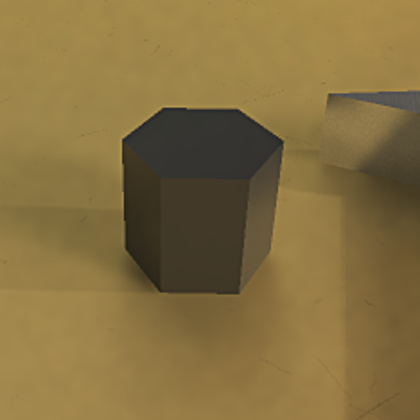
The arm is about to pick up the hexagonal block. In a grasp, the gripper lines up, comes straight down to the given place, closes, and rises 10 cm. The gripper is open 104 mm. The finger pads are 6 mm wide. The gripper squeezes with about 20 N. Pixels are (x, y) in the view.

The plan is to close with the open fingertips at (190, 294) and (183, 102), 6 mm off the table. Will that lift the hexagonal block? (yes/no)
yes
